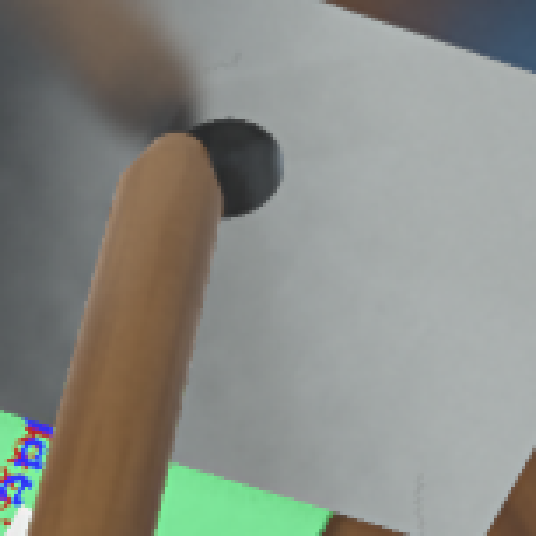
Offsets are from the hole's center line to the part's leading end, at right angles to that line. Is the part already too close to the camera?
Yes
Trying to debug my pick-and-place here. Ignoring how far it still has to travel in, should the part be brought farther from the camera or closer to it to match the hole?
Farther
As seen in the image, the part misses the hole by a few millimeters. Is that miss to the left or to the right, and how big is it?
To the left, 2.3 mm
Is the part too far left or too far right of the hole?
left
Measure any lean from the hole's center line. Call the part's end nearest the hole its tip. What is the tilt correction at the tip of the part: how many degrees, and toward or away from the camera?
4° away from the camera
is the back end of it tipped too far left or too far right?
left
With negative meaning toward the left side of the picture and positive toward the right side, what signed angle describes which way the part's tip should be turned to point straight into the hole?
-15°
